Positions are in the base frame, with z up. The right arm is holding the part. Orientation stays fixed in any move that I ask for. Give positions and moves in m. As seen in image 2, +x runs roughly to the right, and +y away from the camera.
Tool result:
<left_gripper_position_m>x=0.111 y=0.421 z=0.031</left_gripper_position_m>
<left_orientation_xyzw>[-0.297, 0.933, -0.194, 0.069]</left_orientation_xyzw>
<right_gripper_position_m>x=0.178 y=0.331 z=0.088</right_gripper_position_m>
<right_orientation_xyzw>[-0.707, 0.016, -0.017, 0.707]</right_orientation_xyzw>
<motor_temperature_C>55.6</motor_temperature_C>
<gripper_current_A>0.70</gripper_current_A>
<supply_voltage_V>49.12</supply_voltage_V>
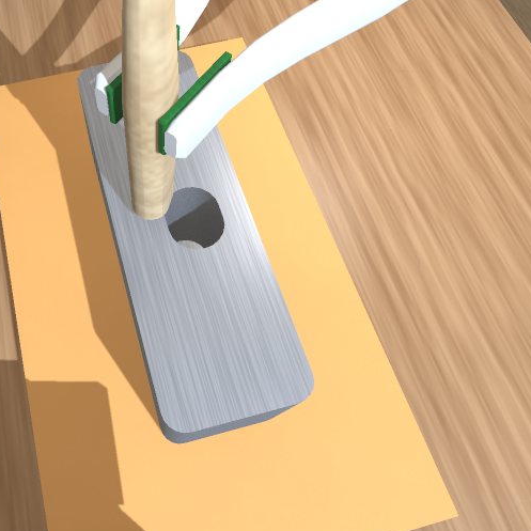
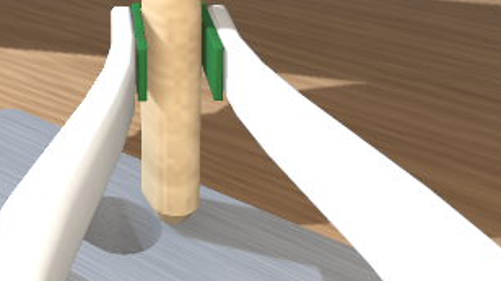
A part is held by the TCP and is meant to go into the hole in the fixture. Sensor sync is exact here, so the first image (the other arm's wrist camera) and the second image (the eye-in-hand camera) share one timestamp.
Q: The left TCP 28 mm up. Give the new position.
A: x=0.111 y=0.421 z=0.059
